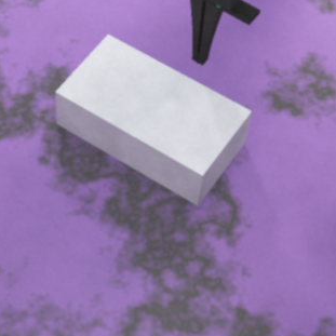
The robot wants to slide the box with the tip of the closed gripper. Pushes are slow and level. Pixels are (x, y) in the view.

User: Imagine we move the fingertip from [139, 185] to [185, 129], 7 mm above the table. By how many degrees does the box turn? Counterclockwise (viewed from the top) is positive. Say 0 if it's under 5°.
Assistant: 34
